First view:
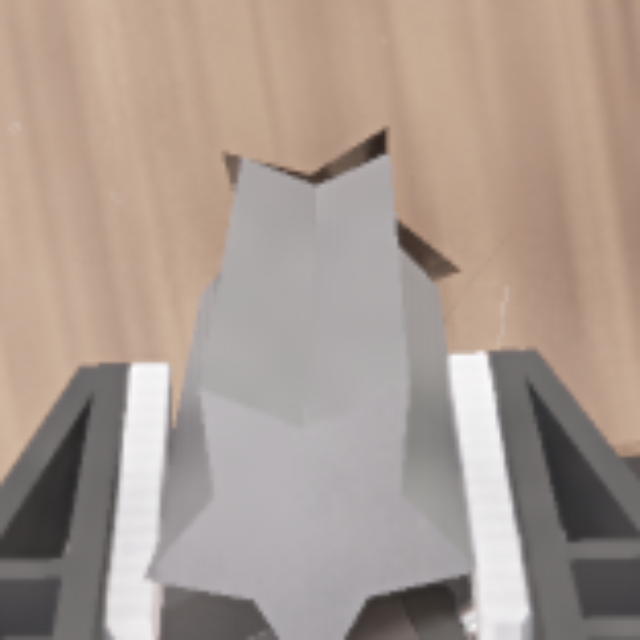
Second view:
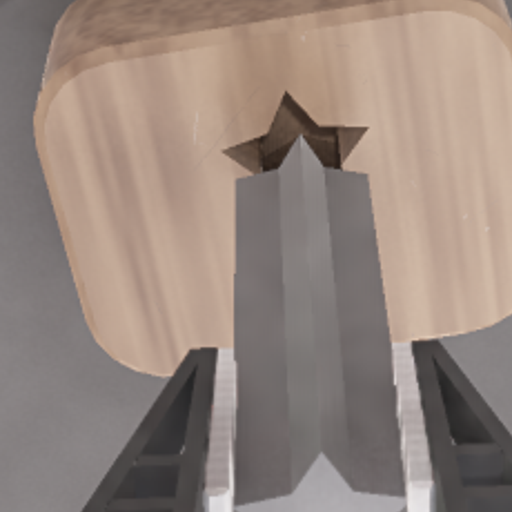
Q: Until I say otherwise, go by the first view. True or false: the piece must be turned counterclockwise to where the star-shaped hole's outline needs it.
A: True

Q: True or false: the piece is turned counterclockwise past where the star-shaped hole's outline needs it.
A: False

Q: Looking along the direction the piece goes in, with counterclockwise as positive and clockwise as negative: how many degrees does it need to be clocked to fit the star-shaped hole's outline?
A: 8°

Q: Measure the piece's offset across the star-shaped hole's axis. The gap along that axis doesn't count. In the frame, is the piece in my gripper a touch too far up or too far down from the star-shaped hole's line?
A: up

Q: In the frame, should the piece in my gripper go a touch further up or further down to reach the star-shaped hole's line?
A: down

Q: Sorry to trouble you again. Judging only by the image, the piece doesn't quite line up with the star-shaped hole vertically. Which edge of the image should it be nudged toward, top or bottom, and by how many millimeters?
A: Bottom, 1.2 mm
